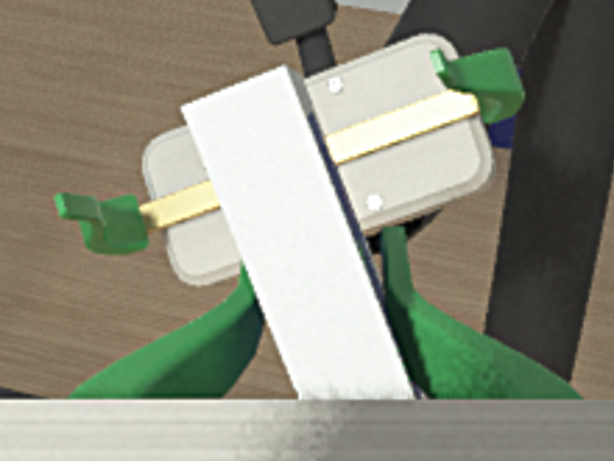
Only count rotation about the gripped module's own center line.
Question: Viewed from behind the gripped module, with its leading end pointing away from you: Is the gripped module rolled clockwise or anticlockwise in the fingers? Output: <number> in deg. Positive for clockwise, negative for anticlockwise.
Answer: -21
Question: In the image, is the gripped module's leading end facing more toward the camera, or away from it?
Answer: Away
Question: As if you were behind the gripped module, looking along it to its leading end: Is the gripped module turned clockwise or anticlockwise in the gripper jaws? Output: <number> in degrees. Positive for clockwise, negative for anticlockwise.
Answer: -21
